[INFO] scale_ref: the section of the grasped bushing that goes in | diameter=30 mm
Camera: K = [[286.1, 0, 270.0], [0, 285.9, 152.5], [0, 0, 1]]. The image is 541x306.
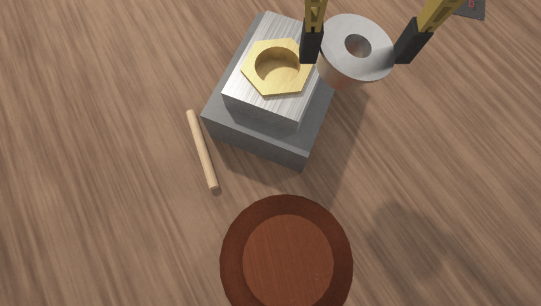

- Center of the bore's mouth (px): [277, 65]
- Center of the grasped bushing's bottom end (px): [342, 68]
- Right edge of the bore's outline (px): [300, 68]
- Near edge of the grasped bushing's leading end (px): [339, 90]
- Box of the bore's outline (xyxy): [254, 46, 300, 84]
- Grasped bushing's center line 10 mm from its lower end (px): [350, 56]
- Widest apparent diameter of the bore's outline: 46 px
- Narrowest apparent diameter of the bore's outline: 38 px
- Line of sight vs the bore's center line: 37°
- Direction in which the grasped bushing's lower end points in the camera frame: [-0.20, 0.33, 0.92]
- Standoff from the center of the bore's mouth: 31.4 mm
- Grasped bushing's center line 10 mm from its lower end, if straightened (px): [346, 56]
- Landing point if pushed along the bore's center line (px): [330, 98]
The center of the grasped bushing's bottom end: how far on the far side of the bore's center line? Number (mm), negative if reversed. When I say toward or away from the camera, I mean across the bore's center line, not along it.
-18.5
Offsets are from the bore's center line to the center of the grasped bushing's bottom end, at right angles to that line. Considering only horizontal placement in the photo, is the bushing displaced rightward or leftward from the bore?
It's displaced rightward.
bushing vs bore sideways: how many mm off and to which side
39.2 mm, right
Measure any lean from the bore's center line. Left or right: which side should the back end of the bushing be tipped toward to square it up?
Left
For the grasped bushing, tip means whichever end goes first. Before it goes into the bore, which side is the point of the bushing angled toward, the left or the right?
It's angled toward the left.
